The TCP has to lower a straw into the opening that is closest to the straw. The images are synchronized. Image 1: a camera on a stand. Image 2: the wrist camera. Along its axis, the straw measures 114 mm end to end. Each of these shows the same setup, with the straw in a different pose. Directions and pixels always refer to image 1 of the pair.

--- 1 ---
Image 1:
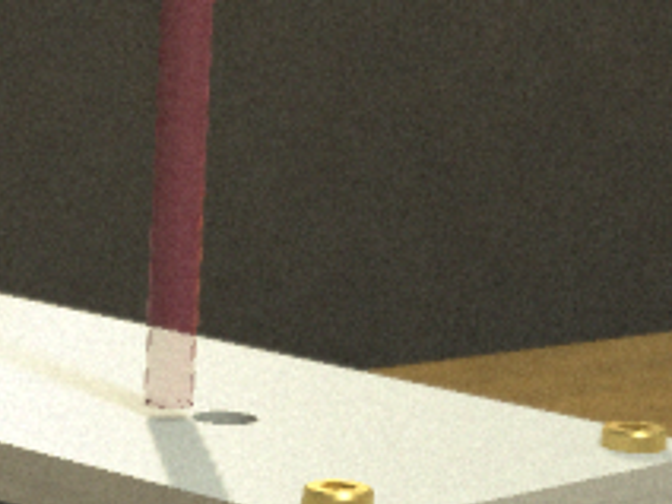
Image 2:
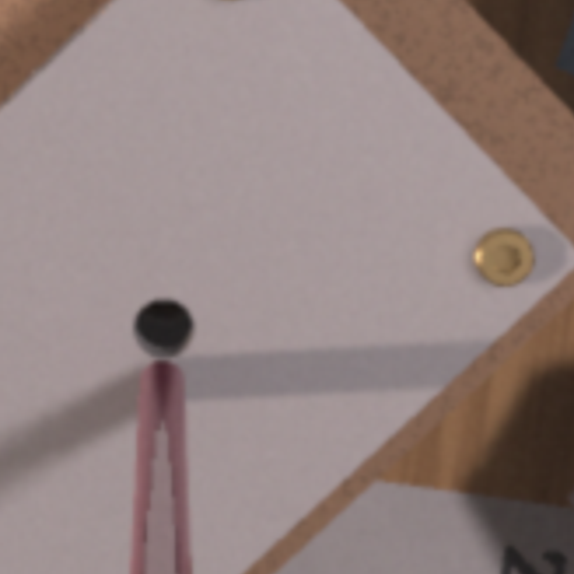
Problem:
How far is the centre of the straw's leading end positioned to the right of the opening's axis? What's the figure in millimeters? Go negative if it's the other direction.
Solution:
-5

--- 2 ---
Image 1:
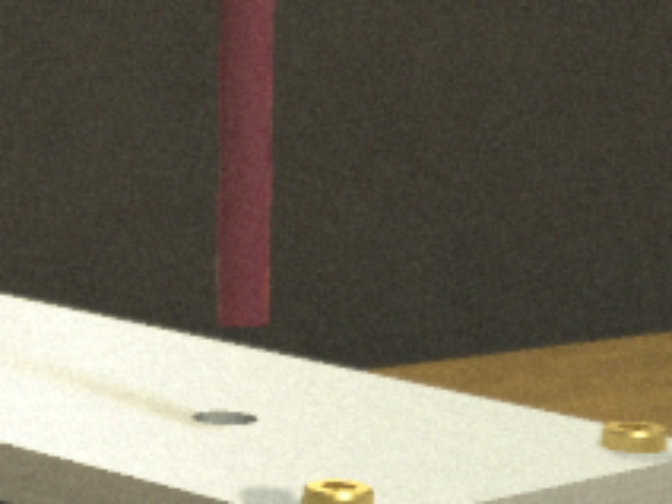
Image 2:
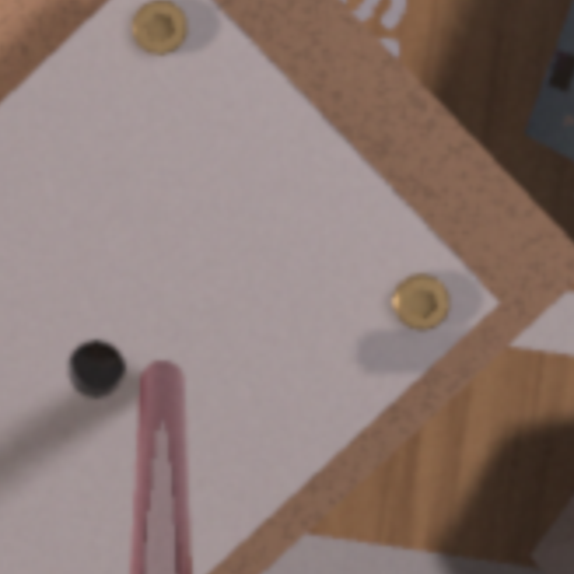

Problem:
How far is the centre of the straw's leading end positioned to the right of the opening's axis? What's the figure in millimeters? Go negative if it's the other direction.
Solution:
1

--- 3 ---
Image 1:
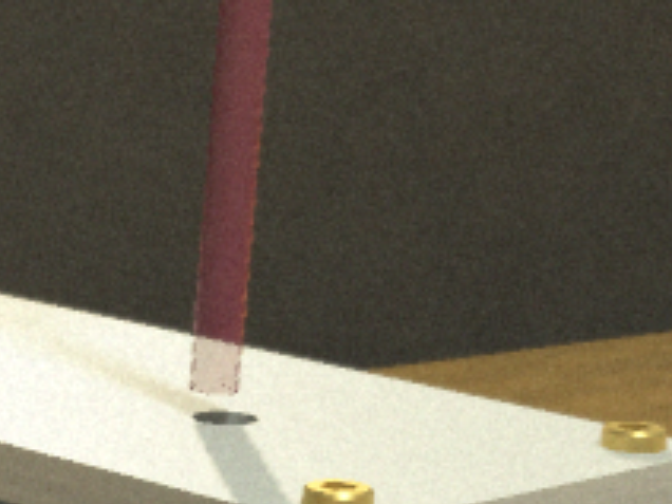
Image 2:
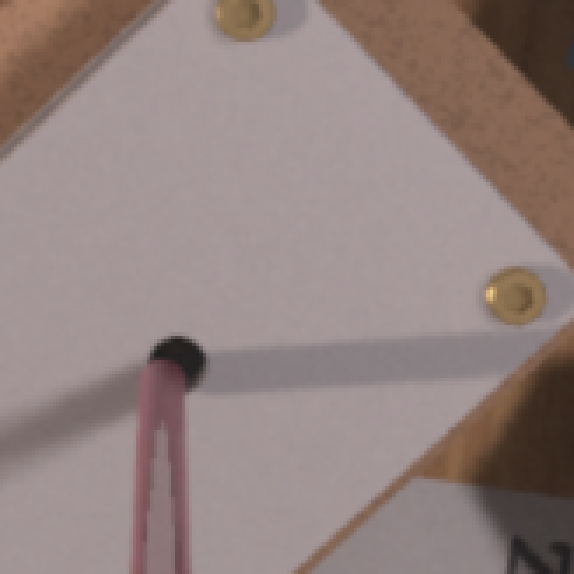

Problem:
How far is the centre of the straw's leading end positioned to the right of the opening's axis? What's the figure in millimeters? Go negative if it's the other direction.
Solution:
-1
